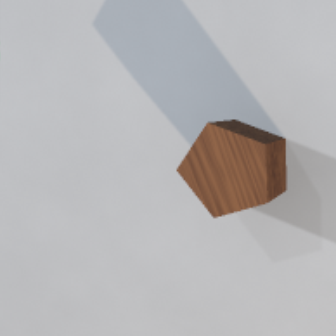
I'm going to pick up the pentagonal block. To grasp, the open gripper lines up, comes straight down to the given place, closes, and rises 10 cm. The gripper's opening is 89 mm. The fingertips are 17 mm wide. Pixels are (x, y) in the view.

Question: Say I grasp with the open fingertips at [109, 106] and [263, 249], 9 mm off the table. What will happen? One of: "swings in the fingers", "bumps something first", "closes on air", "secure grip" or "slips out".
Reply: slips out
